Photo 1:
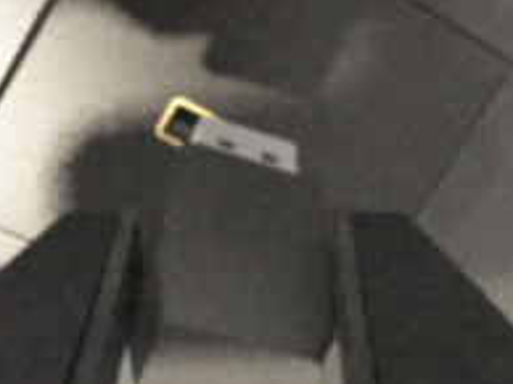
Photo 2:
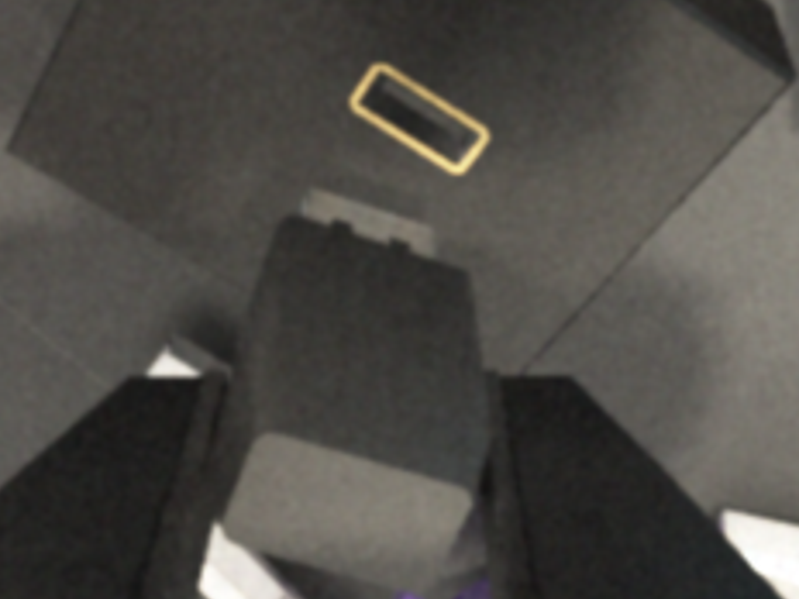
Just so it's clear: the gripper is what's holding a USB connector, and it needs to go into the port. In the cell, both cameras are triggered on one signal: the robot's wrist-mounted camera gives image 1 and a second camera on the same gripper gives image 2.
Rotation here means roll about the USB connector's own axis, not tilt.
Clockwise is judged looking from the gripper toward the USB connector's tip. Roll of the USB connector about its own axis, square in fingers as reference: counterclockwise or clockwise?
Clockwise

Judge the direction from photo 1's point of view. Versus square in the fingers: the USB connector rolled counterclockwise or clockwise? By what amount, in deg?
Clockwise, 20 degrees

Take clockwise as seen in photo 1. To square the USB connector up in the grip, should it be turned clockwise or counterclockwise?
Counterclockwise

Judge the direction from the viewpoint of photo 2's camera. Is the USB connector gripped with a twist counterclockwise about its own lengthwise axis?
No
